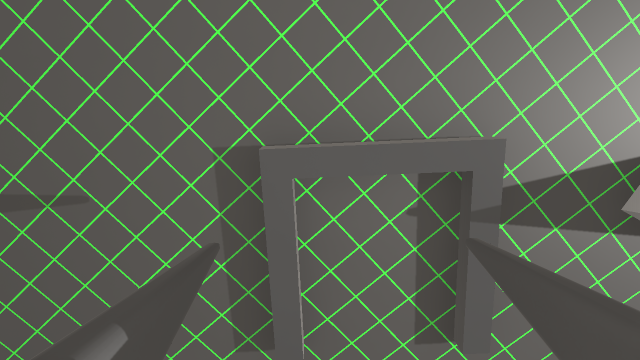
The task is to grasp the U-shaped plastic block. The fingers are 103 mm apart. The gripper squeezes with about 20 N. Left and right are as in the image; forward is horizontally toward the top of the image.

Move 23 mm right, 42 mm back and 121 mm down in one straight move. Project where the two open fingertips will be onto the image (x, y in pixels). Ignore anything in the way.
(295, 233) and (424, 230)

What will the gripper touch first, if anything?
The U-shaped plastic block

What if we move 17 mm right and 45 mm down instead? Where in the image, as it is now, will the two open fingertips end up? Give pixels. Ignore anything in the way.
(274, 212) and (461, 209)

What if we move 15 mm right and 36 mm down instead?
(267, 218) and (464, 214)

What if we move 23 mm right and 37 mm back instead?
(276, 323) and (508, 319)

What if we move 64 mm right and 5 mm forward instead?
(372, 234) and (618, 229)

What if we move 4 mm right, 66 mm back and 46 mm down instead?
(255, 318) and (428, 315)

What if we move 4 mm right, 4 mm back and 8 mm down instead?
(234, 247) and (466, 242)

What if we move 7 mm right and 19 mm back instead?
(240, 288) and (478, 283)

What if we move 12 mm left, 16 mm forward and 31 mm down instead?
(211, 190) and (418, 186)
